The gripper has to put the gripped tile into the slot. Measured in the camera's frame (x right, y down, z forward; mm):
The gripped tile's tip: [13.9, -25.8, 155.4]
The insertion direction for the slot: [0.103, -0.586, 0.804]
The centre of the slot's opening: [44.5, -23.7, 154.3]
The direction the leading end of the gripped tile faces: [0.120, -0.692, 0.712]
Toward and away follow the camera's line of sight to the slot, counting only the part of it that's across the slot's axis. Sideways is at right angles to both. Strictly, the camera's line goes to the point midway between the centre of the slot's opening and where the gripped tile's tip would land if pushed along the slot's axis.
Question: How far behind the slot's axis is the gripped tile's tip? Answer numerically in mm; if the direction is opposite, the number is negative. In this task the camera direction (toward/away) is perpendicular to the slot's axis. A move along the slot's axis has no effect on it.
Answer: -7
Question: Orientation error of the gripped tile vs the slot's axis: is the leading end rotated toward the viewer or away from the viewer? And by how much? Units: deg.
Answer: 7.7° toward
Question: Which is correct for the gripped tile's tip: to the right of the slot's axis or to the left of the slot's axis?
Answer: left
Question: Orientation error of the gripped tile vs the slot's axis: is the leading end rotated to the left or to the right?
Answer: right
